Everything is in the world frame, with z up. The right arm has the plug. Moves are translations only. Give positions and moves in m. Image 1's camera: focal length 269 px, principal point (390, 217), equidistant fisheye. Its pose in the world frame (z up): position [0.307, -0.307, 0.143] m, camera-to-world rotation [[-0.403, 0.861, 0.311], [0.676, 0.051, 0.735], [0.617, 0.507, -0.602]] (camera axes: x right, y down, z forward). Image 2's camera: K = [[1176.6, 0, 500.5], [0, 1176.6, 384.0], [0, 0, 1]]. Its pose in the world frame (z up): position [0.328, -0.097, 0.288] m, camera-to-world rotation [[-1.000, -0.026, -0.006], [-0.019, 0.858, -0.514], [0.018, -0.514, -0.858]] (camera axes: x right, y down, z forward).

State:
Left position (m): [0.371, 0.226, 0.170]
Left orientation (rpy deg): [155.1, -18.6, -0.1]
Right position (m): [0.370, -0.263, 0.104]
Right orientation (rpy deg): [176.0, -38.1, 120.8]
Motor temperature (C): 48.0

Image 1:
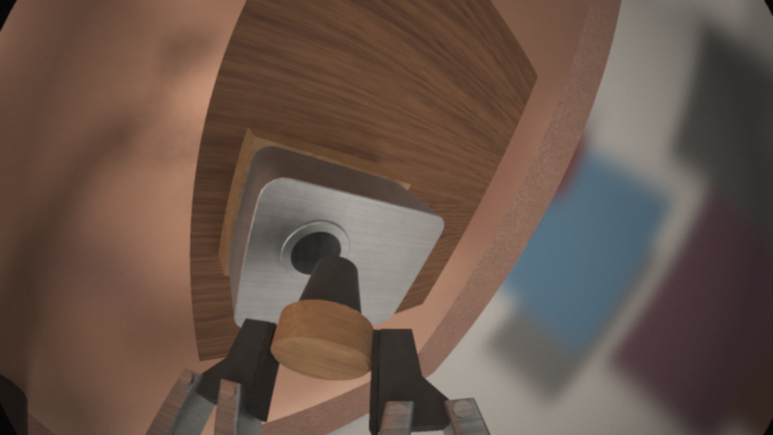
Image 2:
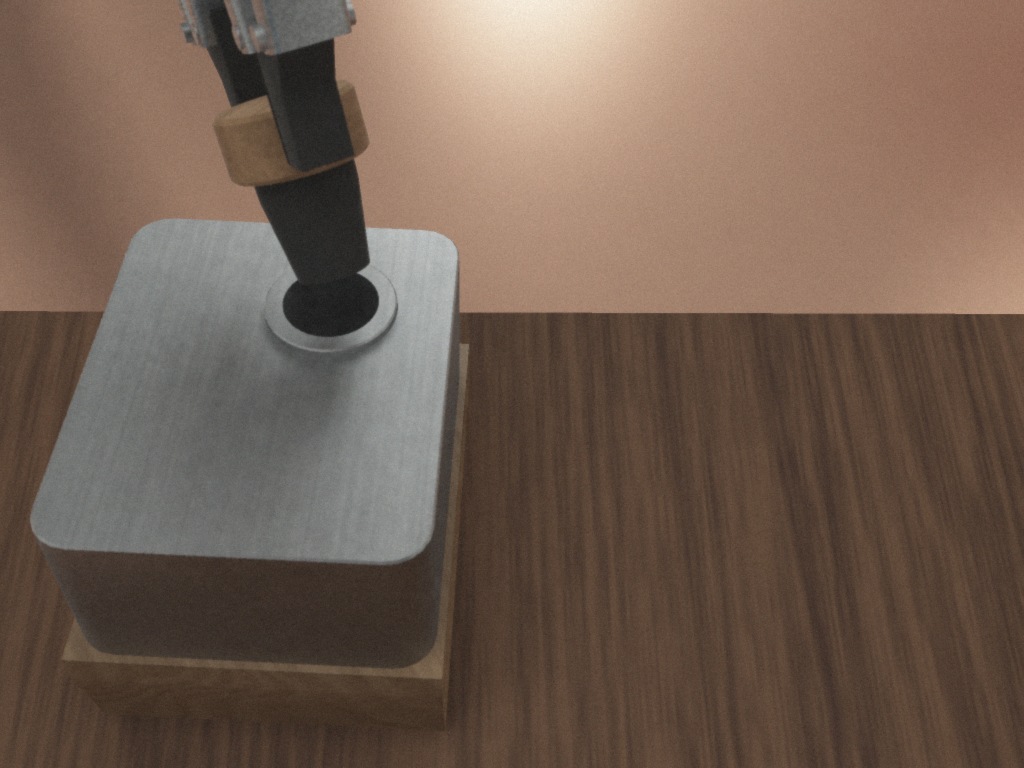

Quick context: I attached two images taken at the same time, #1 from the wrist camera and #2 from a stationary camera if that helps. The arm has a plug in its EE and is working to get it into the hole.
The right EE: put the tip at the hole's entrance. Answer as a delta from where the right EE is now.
[0.002, -0.001, -0.013]
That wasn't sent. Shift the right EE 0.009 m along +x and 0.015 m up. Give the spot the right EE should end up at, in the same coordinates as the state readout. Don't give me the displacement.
[0.379, -0.263, 0.119]
